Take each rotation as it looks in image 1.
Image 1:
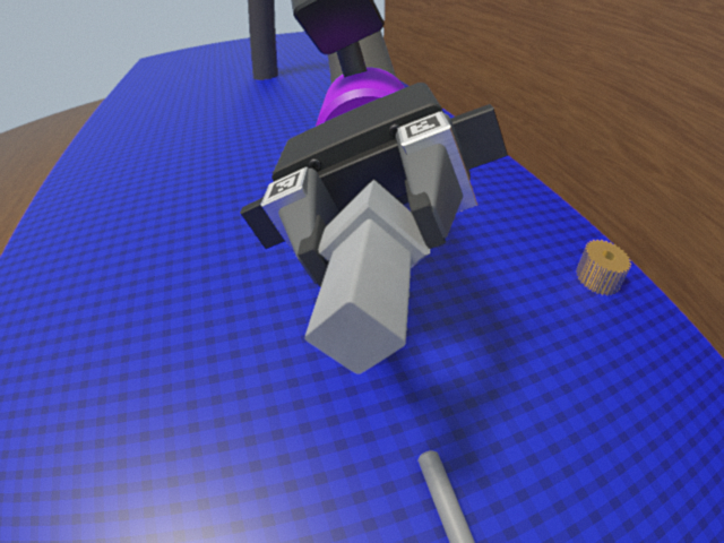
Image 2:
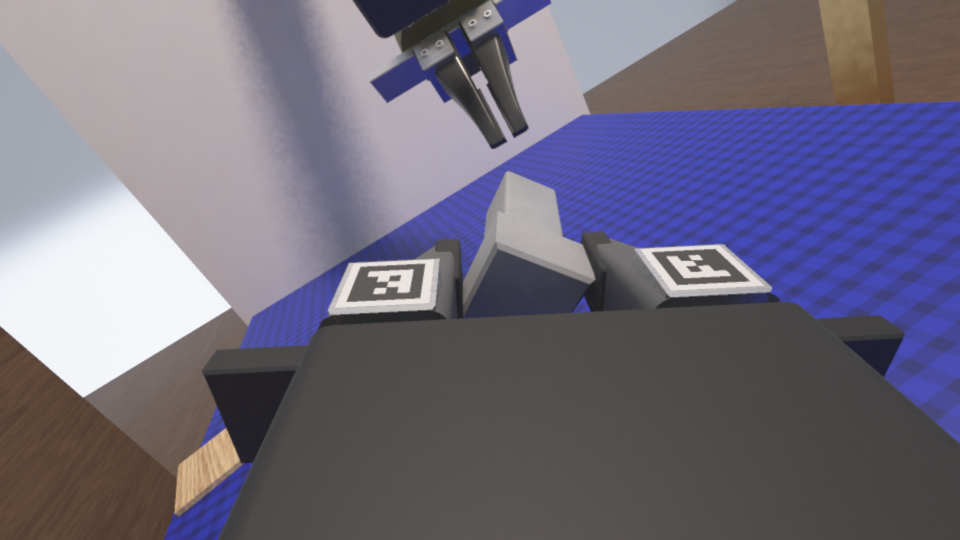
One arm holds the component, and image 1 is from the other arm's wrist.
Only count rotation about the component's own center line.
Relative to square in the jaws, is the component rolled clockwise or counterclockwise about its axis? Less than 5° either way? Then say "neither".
counterclockwise

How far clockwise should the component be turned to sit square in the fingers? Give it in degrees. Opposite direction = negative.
24
